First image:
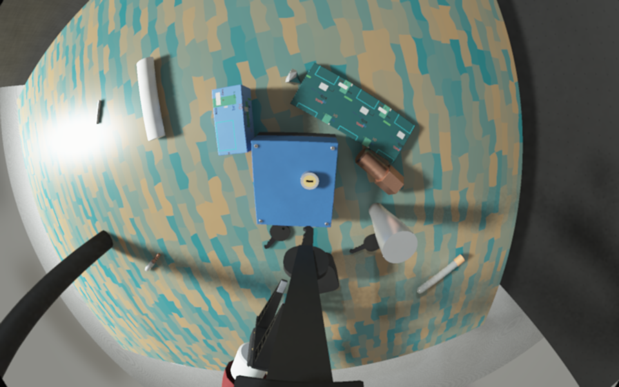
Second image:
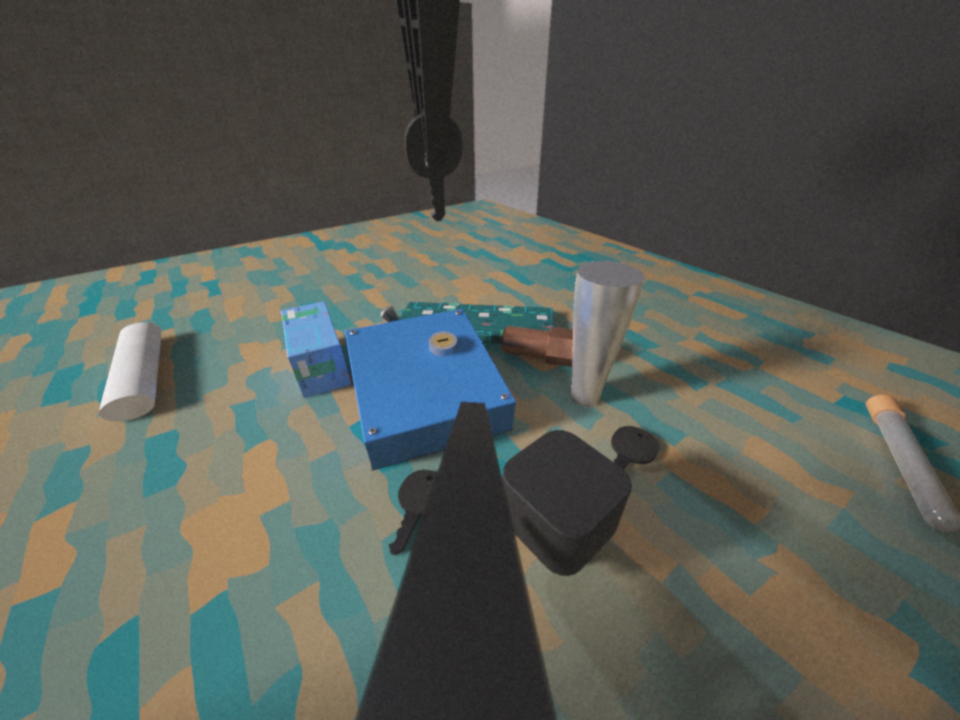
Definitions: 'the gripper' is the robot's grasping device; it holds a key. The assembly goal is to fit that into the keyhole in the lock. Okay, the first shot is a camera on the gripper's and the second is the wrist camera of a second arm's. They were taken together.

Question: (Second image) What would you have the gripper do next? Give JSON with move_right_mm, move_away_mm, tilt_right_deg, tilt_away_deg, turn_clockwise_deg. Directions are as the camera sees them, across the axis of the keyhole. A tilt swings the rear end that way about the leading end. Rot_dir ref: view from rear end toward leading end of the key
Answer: {"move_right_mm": -0.5, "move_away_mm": 0.3, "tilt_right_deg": 1, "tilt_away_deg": 2, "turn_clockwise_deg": -1}
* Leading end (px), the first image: (308, 226)
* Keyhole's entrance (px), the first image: (309, 181)
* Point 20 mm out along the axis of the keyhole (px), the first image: (309, 189)
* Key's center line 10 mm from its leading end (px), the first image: (307, 235)
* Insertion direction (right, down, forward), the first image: [0.01, -0.43, 0.90]
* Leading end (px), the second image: (438, 220)
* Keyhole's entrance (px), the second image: (443, 340)
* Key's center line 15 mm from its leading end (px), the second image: (436, 191)
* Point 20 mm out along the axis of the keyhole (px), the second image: (441, 316)
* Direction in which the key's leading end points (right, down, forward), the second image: [-0.02, 0.70, 0.71]
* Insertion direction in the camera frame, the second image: [-0.03, 0.73, 0.68]
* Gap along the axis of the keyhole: 83.2 mm
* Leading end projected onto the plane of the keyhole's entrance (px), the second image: (443, 340)
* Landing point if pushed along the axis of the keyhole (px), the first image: (310, 181)
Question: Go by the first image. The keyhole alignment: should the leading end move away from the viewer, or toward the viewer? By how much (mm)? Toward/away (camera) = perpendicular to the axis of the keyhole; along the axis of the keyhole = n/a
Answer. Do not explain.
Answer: 0.4 mm toward
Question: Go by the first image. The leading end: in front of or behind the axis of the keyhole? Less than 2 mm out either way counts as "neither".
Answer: neither
